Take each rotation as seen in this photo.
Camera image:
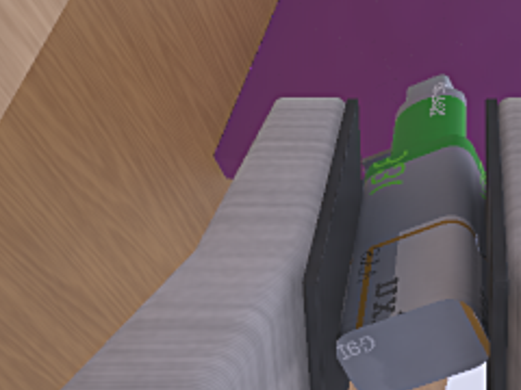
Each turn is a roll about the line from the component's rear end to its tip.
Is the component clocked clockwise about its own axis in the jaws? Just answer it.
no
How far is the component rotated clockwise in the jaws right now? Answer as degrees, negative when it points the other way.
-23
